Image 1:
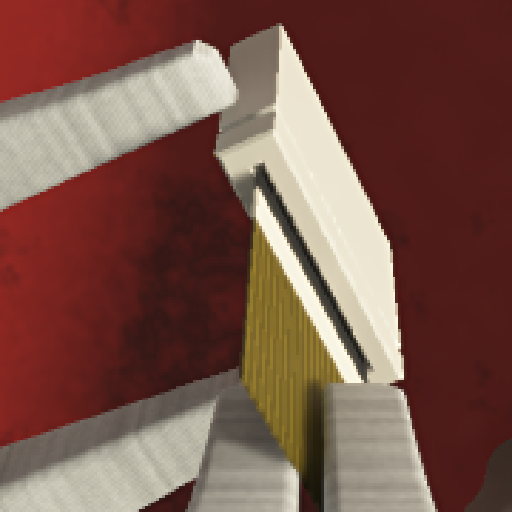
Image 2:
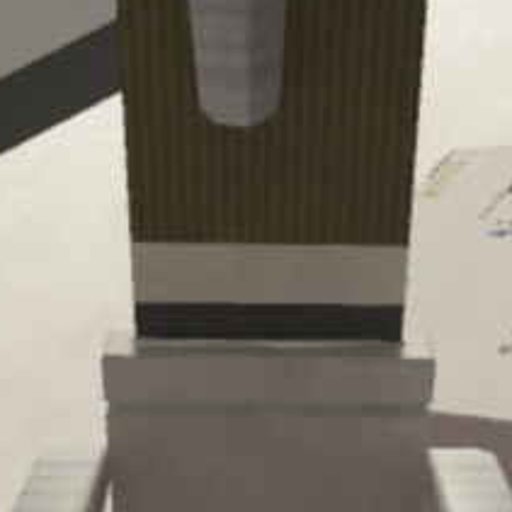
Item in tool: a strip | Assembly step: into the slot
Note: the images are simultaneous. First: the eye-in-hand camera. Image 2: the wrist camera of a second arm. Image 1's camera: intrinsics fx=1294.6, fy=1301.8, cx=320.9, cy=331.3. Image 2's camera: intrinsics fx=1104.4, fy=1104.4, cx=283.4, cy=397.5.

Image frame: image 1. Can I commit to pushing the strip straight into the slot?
Yes. It's lined up and straight, so push it straight in.
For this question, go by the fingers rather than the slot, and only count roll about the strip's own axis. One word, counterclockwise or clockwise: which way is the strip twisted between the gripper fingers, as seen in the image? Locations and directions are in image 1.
counterclockwise
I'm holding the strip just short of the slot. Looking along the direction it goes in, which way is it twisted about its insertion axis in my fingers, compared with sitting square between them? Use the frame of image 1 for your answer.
Counterclockwise
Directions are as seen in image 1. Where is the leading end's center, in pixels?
[313, 276]
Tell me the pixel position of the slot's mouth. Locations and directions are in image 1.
[314, 274]
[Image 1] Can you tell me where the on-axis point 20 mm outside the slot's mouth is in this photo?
[314, 383]
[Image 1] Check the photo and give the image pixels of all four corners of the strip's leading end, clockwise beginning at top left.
[258, 177], [262, 175], [364, 367], [360, 368]
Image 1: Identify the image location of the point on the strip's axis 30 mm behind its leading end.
[314, 455]
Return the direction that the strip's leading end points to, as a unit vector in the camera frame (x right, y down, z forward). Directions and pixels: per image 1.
[-0.01, -0.53, 0.85]
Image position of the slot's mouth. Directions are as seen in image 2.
[268, 342]
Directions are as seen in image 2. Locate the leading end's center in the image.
[268, 339]
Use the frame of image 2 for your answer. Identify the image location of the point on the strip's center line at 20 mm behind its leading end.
[270, 138]
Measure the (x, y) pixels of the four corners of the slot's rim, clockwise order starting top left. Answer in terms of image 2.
[135, 339], [401, 341], [402, 346], [134, 343]
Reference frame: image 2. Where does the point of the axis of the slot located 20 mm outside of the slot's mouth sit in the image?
[270, 143]
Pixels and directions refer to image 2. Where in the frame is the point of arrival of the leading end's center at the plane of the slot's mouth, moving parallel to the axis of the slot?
[268, 343]
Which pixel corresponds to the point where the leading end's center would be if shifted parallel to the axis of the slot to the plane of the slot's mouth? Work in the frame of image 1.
[313, 274]
